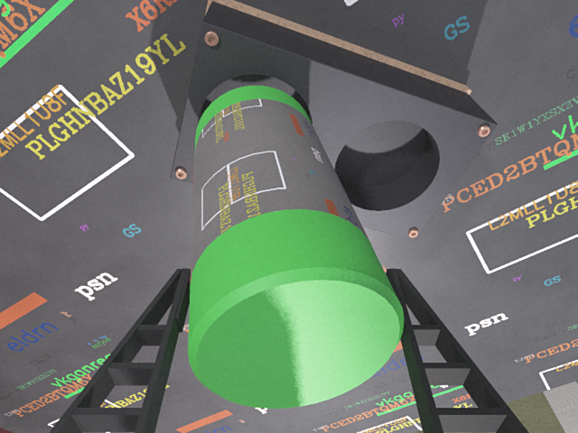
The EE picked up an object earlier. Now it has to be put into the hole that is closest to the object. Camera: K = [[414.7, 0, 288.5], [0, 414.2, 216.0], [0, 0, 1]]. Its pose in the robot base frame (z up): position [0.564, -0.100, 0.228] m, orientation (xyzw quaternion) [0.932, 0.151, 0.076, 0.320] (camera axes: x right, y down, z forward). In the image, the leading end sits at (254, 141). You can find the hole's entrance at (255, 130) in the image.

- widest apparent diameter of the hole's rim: 115 px
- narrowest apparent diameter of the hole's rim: 104 px
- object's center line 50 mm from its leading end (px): (267, 198)
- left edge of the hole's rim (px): (198, 127)
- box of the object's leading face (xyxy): [199, 88, 307, 186]
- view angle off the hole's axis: 27 deg
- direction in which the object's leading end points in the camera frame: [-0.16, -0.59, 0.79]
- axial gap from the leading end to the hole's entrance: 13 mm
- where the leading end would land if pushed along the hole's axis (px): (255, 129)
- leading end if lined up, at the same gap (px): (255, 143)

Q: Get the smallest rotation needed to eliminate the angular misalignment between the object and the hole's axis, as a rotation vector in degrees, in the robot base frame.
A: [4, -6, 0]

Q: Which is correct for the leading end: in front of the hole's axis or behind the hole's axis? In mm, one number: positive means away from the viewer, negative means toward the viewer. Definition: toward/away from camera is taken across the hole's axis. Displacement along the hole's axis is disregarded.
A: -1

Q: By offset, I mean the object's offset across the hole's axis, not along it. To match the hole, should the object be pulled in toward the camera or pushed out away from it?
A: Pushed out

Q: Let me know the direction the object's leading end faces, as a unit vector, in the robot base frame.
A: [-0.10, -0.06, -0.99]

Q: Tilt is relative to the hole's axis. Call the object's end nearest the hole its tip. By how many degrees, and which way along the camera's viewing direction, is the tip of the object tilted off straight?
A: 2° away from the camera

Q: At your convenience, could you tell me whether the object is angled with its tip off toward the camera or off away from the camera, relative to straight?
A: Away

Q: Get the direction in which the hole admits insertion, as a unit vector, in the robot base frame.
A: [0.00, 0.00, -1.00]

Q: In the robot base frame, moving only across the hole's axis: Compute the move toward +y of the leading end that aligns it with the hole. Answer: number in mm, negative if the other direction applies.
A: -1

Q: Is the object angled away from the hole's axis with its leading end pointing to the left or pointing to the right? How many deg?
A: left, 7 deg

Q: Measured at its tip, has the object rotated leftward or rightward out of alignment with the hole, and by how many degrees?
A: Leftward, 7°
